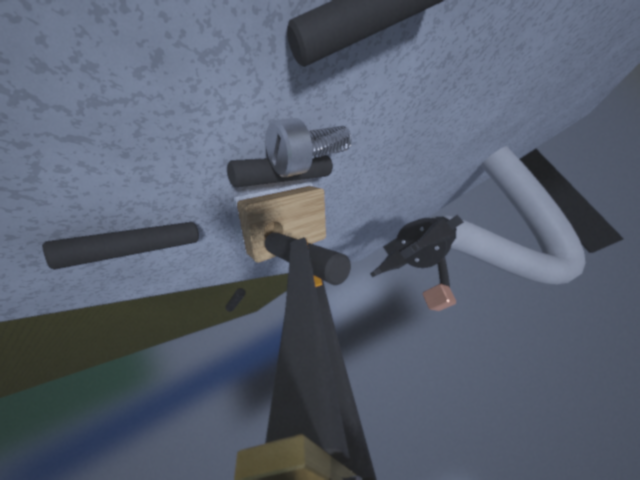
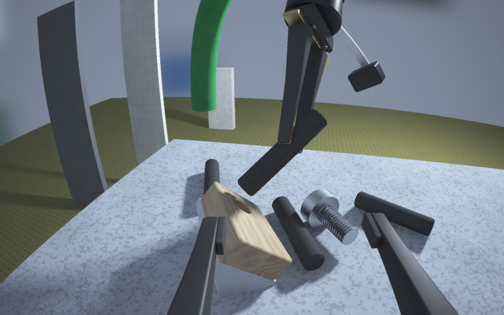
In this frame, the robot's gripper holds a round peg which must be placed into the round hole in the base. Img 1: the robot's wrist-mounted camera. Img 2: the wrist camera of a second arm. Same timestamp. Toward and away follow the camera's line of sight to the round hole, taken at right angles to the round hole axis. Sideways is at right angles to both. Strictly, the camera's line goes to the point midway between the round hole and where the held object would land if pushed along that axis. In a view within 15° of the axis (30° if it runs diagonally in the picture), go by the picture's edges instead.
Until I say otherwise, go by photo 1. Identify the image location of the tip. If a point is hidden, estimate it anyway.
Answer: x=274, y=242
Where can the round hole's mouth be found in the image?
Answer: x=274, y=232
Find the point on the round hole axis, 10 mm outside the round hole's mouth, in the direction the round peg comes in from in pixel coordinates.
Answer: x=279, y=235
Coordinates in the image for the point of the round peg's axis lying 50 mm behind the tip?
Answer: x=301, y=254
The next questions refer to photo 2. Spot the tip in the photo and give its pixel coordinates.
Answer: x=244, y=189
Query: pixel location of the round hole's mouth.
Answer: x=242, y=205
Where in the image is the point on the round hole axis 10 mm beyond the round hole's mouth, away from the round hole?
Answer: x=249, y=196
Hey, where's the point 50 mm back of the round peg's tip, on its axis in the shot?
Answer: x=284, y=150
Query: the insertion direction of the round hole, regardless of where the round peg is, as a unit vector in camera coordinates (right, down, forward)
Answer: [-0.62, 0.77, 0.12]
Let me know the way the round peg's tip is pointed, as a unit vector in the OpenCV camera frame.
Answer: [-0.72, 0.69, 0.01]
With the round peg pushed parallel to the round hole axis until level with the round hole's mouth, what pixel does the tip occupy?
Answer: x=236, y=198
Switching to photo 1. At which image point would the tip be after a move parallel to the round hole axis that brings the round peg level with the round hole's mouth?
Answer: x=268, y=238
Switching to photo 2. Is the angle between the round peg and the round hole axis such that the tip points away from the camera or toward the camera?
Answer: Toward
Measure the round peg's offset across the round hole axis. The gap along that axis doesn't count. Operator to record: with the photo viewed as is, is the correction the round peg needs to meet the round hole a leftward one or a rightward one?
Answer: Rightward
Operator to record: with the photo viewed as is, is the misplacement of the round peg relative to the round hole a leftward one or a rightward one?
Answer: Leftward
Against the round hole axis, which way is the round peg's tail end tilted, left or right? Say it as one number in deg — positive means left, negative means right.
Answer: -7
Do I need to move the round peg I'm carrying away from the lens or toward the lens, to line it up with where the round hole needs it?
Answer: I need to move it toward the lens.
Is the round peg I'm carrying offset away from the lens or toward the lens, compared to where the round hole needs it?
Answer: It's offset away from the lens.
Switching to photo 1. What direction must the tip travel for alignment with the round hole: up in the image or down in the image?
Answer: Up
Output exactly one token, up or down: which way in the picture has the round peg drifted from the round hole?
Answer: down
